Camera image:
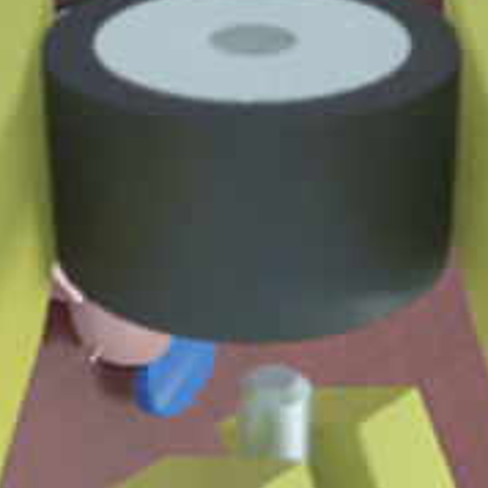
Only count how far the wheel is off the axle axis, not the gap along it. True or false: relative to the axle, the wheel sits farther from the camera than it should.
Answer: False
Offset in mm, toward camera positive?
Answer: 3.5 mm
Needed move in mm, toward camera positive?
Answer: -3.5 mm
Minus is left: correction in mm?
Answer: 1.5 mm
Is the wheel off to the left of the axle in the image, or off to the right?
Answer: It's off to the left.
